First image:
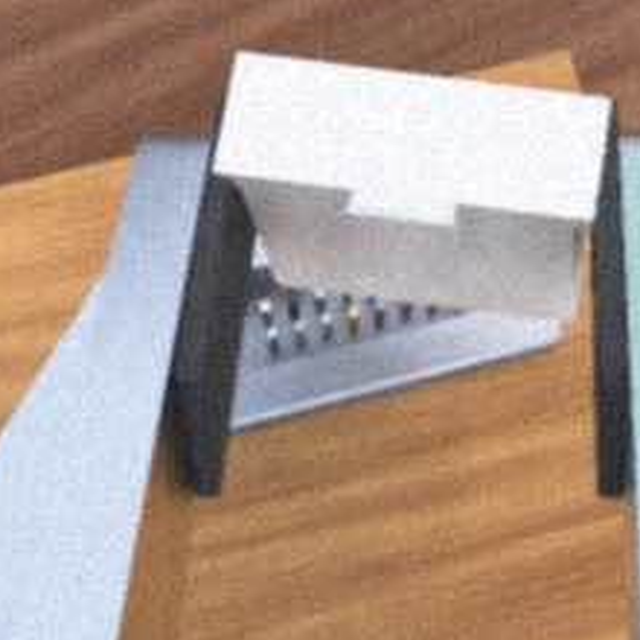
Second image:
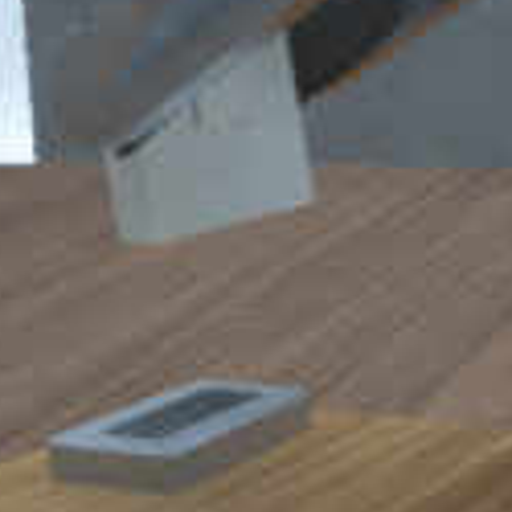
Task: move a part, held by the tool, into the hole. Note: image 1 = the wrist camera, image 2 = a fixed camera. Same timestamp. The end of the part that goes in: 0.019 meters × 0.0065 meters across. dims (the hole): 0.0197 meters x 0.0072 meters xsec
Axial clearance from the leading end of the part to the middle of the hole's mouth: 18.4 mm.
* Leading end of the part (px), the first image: [431, 256]
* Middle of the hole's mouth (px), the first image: [363, 290]
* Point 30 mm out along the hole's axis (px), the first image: [368, 171]
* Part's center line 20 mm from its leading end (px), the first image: [413, 139]
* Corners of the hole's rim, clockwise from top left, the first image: [216, 277], [482, 209], [509, 303], [240, 373]
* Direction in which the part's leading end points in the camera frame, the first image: [0.01, 0.37, 0.93]
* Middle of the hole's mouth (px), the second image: [184, 412]
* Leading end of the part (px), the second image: [219, 223]
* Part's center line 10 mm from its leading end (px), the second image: [201, 121]
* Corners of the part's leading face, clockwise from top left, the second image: [118, 243], [279, 201], [316, 203], [154, 247]
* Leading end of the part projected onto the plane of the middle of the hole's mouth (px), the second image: [229, 407]
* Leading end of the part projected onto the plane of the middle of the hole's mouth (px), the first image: [421, 319]
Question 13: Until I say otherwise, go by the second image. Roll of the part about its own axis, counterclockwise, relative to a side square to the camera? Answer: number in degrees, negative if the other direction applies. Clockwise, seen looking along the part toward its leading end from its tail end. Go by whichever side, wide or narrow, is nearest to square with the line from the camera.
32
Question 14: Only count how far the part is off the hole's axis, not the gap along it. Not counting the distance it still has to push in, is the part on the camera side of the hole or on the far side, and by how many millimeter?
On the far side, 1.1 mm.
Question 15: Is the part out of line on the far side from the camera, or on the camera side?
On the far side from the camera, 1.1 mm.
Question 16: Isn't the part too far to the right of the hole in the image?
Yes
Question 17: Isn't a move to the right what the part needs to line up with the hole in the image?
No
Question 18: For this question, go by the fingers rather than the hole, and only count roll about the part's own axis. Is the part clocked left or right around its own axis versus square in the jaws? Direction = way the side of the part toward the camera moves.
Left
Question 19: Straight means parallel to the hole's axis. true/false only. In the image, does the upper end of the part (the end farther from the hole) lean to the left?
true
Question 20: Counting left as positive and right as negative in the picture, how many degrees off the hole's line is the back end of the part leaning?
7°
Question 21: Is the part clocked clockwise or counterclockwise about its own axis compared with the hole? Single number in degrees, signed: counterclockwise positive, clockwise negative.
-24
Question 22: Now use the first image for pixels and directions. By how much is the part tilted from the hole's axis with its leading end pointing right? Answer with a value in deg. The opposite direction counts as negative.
5
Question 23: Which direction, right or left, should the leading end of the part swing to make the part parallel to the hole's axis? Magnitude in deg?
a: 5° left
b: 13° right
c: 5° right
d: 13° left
a
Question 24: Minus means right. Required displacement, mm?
4.1 mm
